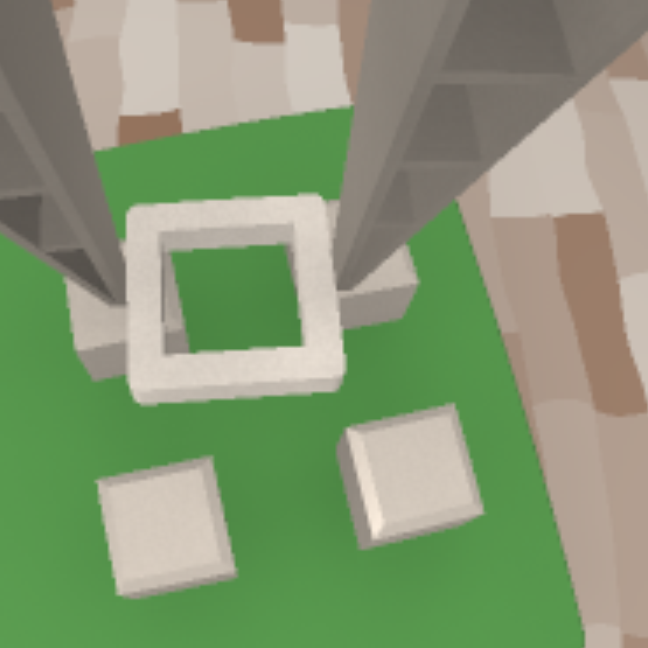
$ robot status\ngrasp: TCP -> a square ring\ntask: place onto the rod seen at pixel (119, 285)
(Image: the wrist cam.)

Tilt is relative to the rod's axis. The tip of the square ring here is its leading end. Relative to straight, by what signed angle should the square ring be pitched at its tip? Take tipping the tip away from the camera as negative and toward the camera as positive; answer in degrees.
-4°
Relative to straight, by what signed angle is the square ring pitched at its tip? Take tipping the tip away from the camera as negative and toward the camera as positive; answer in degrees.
+4°
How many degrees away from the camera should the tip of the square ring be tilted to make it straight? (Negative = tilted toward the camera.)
4°
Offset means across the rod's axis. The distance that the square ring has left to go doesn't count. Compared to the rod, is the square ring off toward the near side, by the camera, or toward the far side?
Toward the near side, 8 mm.
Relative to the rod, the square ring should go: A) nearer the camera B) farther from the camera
B
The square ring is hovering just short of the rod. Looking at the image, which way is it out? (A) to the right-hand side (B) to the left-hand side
A
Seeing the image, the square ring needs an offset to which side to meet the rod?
The left
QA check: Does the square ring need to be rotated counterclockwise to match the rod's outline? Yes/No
Yes
